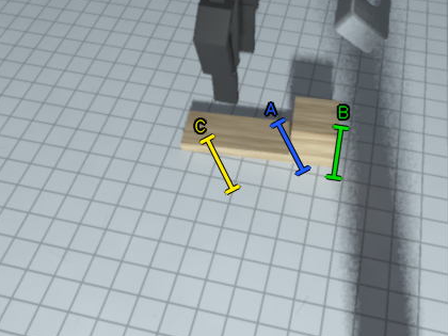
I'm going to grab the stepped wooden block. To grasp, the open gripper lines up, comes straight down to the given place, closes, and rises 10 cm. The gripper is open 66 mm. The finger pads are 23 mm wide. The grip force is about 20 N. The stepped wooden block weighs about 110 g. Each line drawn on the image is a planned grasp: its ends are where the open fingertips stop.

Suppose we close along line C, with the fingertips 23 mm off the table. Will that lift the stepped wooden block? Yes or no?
No
